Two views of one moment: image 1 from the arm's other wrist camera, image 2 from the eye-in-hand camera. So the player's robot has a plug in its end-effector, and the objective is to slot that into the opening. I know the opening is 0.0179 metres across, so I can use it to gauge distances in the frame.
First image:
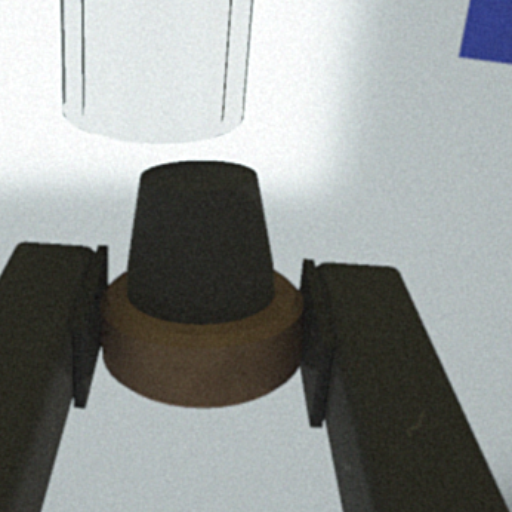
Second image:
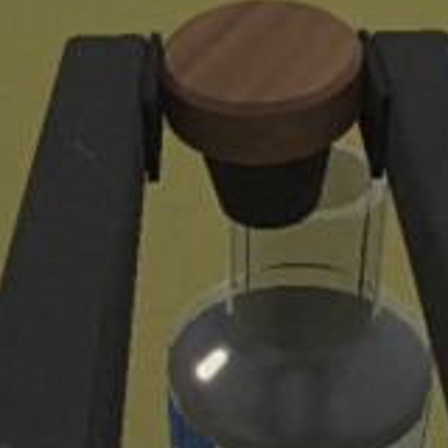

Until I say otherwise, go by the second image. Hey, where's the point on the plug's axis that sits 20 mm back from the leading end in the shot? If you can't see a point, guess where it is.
[260, 68]
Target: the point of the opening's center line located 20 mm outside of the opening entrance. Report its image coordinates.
[313, 47]
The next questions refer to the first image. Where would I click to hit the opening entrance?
[153, 112]
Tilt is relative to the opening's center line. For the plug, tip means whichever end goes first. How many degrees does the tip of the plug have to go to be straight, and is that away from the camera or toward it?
8°, toward the camera
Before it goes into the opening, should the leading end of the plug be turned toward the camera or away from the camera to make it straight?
toward
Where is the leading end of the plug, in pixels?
[198, 174]
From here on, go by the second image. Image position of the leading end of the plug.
[269, 194]
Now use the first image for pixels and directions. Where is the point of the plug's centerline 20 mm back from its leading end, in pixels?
[200, 332]
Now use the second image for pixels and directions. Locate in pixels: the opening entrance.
[309, 175]
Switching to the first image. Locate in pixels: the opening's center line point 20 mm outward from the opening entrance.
[148, 251]
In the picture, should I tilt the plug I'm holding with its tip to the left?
No
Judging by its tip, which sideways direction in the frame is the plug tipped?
Left
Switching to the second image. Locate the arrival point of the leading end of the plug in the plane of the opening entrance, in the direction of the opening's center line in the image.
[269, 217]
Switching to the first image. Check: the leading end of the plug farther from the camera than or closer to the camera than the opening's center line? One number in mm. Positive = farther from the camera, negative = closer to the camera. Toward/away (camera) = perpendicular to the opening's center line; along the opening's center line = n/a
-10
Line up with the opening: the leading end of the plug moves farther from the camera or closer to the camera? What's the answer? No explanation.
farther
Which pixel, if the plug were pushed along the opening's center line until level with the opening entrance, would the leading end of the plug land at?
[200, 144]
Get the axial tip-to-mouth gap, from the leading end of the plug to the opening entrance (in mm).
4 mm
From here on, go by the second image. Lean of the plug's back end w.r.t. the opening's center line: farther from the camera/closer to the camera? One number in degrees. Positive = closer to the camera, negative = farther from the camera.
8
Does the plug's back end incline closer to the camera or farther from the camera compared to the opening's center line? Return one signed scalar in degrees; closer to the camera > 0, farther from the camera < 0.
8
